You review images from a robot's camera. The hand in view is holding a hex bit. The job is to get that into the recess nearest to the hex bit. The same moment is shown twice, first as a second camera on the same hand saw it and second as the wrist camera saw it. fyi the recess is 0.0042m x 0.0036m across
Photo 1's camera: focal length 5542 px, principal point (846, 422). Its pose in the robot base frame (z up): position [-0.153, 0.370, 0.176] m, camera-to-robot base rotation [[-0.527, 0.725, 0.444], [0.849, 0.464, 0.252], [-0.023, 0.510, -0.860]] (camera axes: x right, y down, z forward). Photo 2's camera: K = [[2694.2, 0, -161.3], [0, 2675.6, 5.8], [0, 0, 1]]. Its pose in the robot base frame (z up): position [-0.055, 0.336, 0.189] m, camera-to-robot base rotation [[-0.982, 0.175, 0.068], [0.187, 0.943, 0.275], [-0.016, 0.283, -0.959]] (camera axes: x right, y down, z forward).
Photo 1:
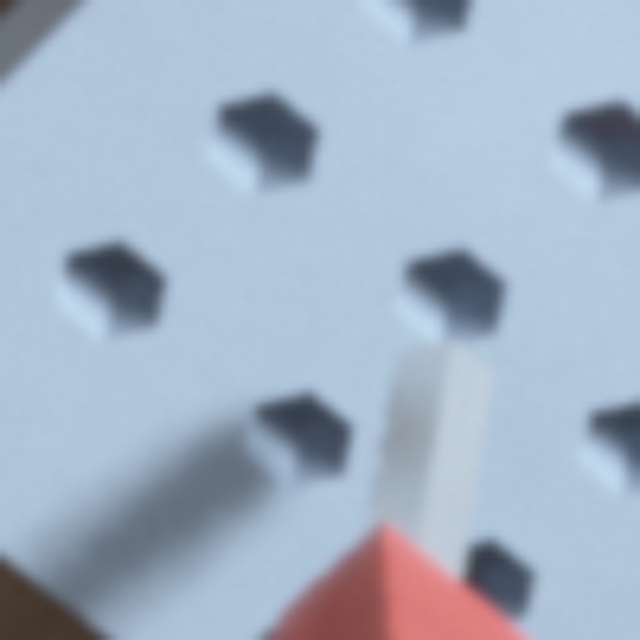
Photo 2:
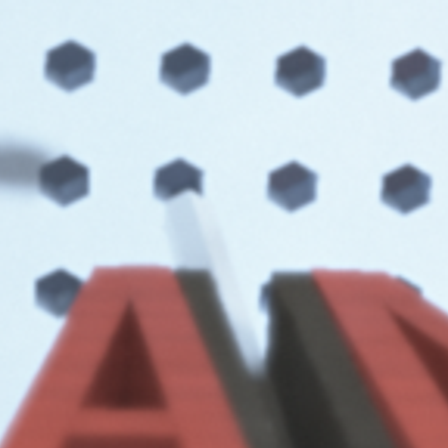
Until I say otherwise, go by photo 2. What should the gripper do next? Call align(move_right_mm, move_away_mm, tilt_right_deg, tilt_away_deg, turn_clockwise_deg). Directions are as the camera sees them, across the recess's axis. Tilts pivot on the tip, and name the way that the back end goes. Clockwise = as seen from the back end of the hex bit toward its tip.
align(0.0, -0.2, 0, 0, 0)
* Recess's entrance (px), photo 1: (451, 297)
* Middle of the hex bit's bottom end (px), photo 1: (442, 380)
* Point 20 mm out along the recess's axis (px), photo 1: (398, 606)
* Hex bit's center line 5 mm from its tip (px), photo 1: (429, 456)
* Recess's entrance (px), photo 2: (178, 183)
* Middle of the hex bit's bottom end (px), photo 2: (187, 214)
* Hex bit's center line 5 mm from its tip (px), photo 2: (195, 240)
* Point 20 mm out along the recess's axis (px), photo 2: (210, 290)
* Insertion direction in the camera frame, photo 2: [0.02, -0.28, 0.96]
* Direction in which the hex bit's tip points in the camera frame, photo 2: [0.02, -0.28, 0.96]
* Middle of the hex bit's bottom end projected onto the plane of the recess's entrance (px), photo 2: (179, 186)
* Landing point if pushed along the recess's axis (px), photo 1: (456, 299)
